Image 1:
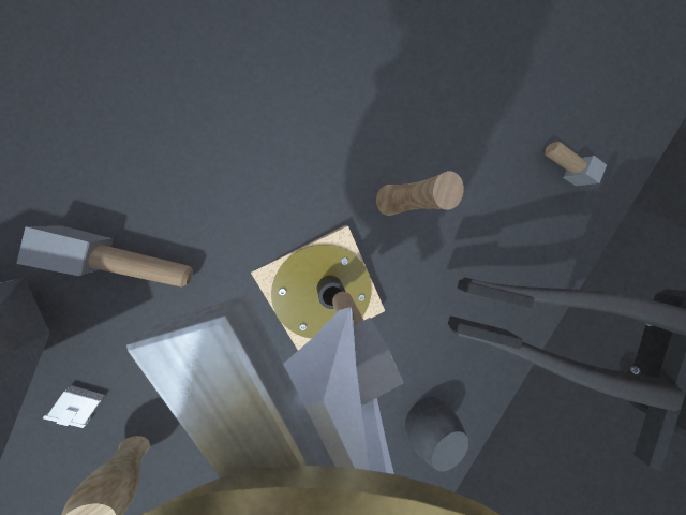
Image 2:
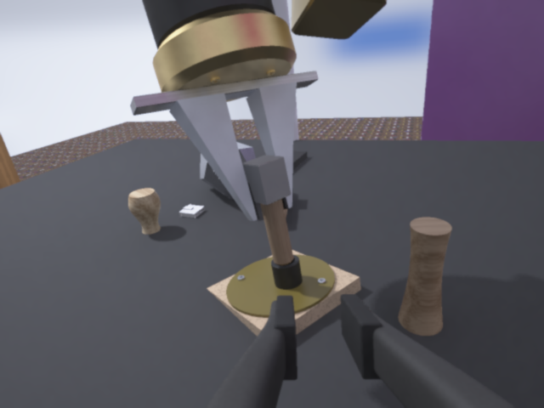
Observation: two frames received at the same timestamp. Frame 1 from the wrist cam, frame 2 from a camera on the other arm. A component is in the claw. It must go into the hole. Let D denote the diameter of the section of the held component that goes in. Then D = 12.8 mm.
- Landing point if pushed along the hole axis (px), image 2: (284, 264)
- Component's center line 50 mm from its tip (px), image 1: (363, 349)
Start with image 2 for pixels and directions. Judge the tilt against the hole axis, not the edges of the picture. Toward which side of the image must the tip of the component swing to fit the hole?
Left
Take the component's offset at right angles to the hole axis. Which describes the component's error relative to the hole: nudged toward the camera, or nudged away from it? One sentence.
It's nudged toward the camera.
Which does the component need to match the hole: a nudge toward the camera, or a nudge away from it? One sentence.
It needs a nudge away from the camera.
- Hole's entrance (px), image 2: (284, 260)
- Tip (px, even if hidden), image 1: (341, 299)
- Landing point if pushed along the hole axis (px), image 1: (341, 297)
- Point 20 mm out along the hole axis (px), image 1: (337, 309)
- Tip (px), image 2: (284, 261)
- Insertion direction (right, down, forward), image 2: [0.17, 0.94, 0.31]
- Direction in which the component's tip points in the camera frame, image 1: [-0.19, -0.26, 0.95]
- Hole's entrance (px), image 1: (332, 296)
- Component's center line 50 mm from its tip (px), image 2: (267, 186)
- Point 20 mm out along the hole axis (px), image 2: (280, 232)
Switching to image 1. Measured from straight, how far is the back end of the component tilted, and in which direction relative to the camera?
2.5°, away from the camera
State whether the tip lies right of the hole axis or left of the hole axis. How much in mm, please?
Right, 4.8 mm
